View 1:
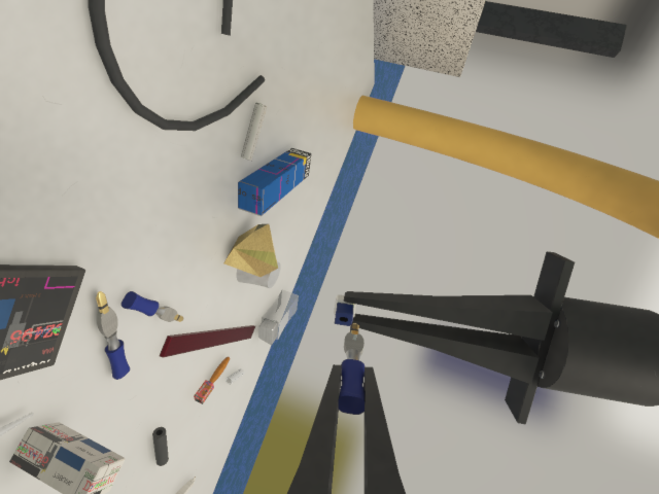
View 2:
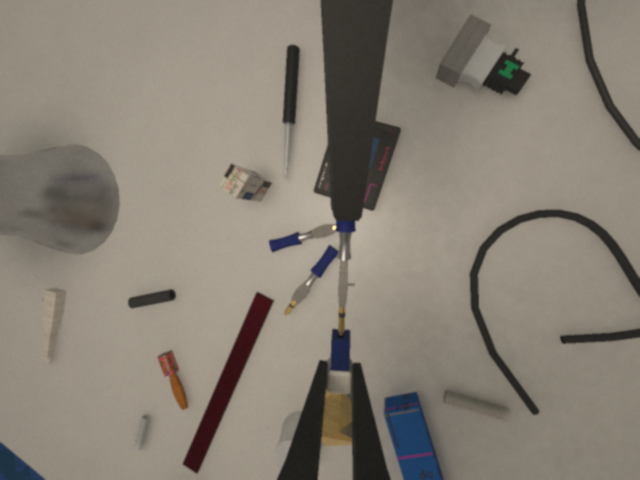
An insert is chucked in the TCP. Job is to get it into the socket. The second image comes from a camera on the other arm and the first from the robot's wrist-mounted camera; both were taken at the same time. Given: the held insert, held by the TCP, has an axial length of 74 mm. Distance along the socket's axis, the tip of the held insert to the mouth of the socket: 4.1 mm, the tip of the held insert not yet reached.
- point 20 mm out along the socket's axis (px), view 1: (341, 334)
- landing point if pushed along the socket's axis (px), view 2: (340, 342)
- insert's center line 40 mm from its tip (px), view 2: (344, 245)
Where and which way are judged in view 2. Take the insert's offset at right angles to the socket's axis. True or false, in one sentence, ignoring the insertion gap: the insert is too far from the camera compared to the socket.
False, it is not too far from the camera.
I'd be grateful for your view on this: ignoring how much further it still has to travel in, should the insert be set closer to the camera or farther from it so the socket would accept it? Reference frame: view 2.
farther
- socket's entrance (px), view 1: (343, 319)
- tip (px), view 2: (341, 334)
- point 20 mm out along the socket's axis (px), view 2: (342, 293)
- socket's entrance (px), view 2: (341, 334)
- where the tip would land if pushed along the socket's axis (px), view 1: (354, 321)
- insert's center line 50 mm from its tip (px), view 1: (352, 371)
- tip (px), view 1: (354, 324)
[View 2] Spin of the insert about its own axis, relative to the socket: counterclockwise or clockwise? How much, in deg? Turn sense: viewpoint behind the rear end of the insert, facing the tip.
Unclear from this view: somewhere between 22 degrees clockwise and 6 degrees counterclockwise. I'd look again from closer, or from another side.
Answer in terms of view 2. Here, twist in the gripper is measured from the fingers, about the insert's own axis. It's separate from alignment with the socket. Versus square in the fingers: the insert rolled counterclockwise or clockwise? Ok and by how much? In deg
Unclear from this view: somewhere between 21 degrees clockwise and 7 degrees counterclockwise. I'd look again from closer, or from another side.
